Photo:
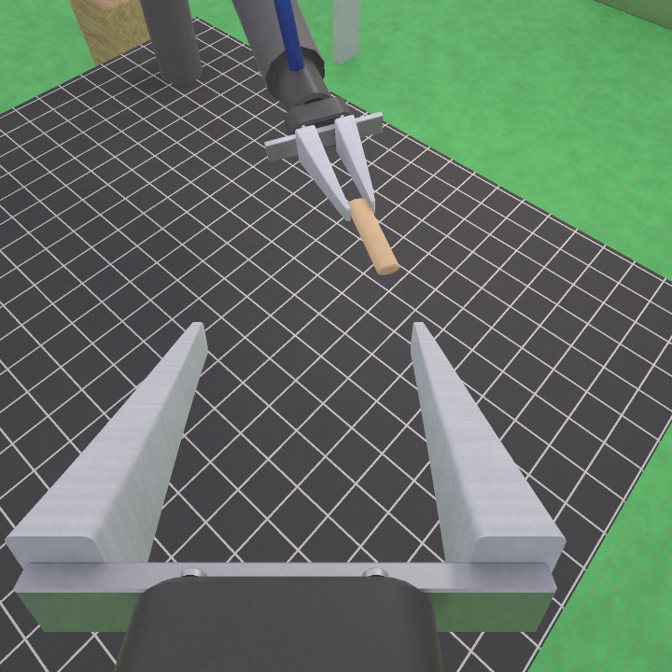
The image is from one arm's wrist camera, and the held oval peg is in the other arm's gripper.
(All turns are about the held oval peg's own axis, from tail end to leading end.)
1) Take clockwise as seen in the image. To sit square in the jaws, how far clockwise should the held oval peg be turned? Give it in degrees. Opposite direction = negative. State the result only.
-6.1
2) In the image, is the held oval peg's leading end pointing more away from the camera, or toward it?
toward
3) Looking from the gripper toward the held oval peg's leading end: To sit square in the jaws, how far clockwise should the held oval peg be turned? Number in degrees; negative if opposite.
6.1
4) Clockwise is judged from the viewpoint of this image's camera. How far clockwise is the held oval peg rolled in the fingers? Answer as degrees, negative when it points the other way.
6.1
